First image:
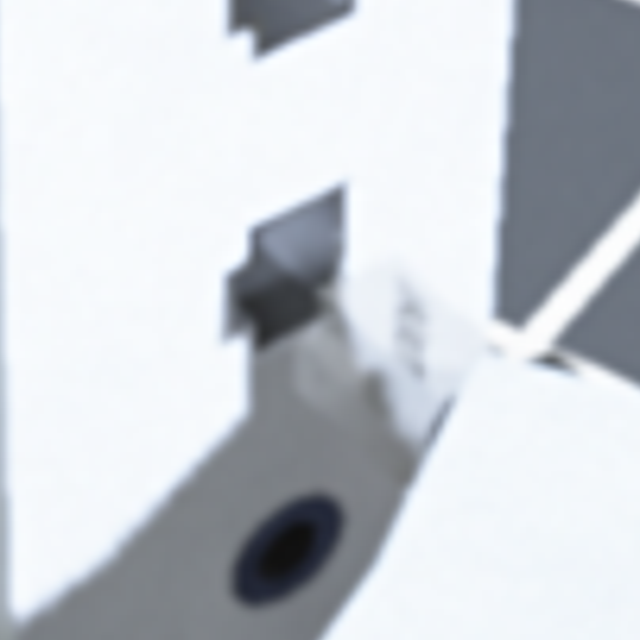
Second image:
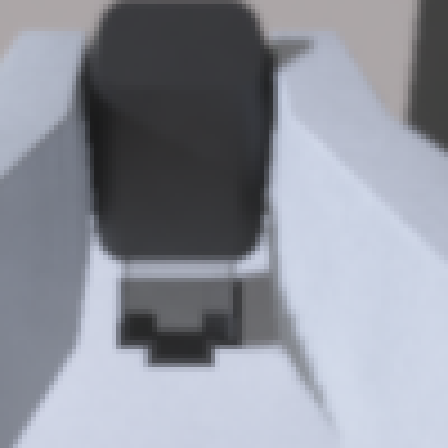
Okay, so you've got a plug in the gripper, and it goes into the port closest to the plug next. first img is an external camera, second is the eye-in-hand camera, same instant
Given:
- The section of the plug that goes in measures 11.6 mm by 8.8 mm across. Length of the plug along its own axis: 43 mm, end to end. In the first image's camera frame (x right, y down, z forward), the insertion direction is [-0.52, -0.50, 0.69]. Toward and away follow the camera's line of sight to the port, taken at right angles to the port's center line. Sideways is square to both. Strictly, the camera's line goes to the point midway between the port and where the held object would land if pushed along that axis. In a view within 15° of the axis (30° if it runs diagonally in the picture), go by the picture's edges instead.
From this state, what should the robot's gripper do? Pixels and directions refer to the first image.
It's lined up and straight, so push it straight in.
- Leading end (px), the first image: (353, 327)
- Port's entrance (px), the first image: (296, 272)
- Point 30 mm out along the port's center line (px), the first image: (567, 524)
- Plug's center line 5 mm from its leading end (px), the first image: (398, 368)
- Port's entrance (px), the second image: (179, 312)
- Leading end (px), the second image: (179, 285)
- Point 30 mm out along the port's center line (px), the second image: (180, 168)
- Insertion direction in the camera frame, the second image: [0.00, 0.57, 0.82]
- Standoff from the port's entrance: 6.9 mm
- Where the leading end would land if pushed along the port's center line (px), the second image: (179, 314)
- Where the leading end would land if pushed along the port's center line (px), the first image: (294, 272)
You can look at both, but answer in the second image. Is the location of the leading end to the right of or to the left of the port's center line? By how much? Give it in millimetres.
0.1 mm left
